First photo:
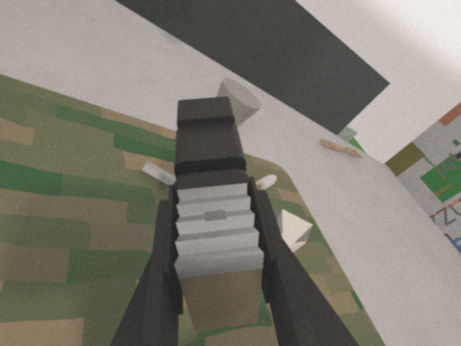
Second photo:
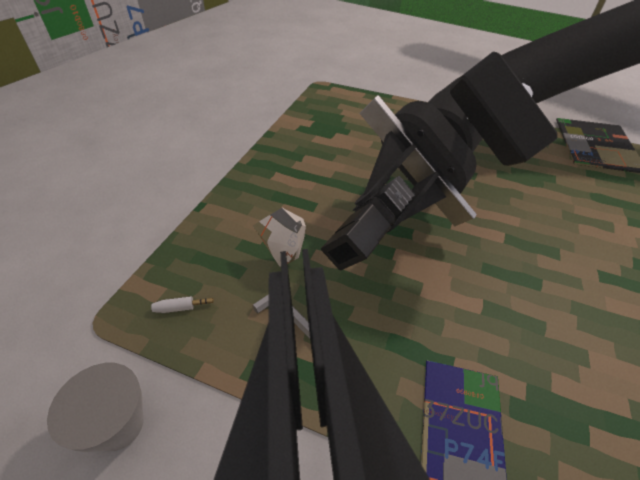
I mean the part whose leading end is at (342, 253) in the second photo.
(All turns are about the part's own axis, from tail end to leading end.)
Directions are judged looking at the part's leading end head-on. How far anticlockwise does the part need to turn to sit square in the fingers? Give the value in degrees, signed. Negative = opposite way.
0
